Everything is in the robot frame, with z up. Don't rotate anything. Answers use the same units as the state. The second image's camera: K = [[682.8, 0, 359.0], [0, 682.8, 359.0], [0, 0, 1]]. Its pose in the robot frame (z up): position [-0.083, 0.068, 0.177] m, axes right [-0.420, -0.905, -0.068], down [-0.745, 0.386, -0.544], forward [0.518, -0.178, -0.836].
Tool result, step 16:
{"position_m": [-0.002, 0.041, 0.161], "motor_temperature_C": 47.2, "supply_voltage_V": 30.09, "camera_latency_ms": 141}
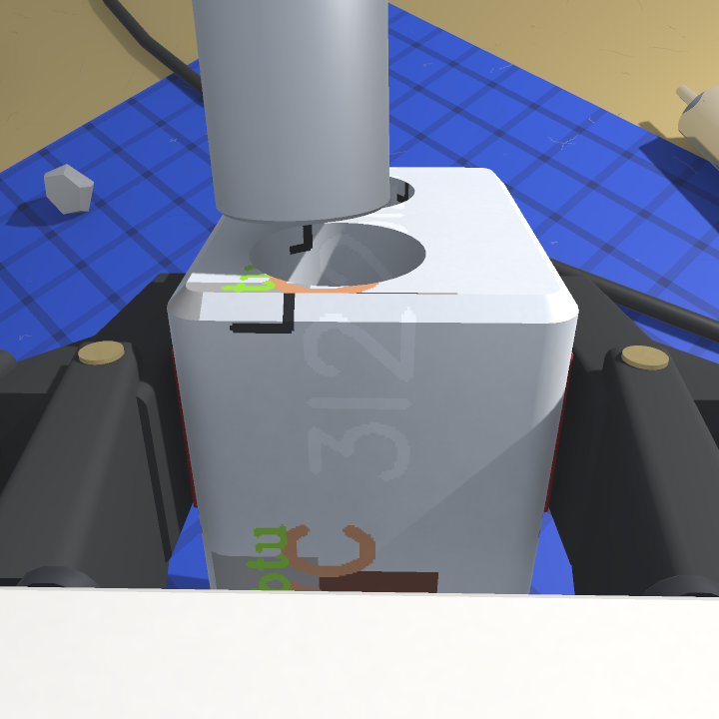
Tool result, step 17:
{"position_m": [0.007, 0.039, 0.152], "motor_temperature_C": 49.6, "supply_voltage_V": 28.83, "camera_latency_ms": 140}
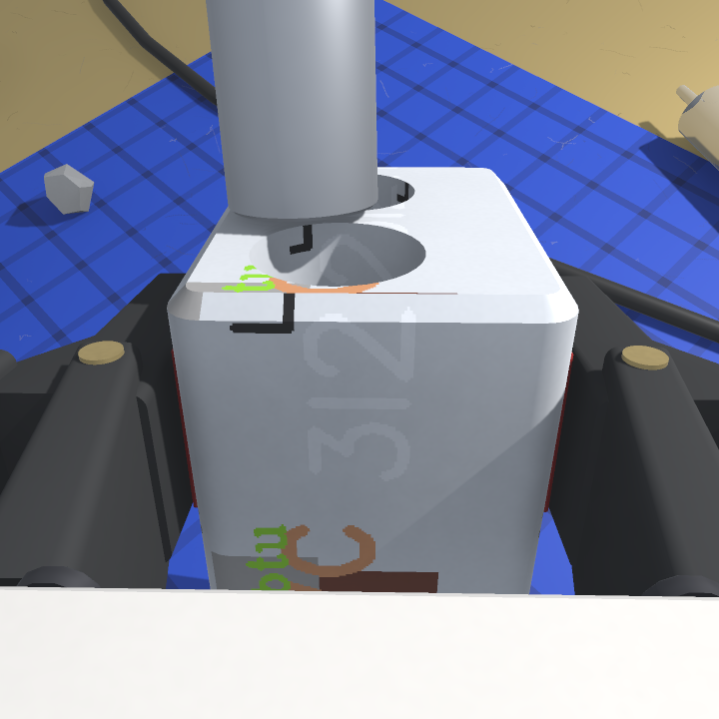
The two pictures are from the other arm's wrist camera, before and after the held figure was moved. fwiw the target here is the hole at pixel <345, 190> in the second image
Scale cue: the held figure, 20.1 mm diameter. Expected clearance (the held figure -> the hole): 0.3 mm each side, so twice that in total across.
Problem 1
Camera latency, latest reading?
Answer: 140 ms

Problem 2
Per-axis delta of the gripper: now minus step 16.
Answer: [0.009, -0.002, -0.009]

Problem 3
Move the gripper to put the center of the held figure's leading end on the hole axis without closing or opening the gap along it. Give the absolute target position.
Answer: [0.013, 0.030, 0.147]
